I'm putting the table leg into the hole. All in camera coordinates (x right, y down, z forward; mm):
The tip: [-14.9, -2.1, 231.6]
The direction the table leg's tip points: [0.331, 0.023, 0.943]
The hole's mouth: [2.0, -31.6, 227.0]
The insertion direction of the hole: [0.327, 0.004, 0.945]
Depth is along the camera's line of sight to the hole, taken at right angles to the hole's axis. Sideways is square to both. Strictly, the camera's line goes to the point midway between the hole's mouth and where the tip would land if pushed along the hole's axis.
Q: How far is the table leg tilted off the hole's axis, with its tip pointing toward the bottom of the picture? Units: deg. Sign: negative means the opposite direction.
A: 1

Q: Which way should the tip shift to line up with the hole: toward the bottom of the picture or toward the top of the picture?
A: up

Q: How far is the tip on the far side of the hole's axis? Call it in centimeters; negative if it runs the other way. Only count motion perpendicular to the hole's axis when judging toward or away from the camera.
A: 1.08
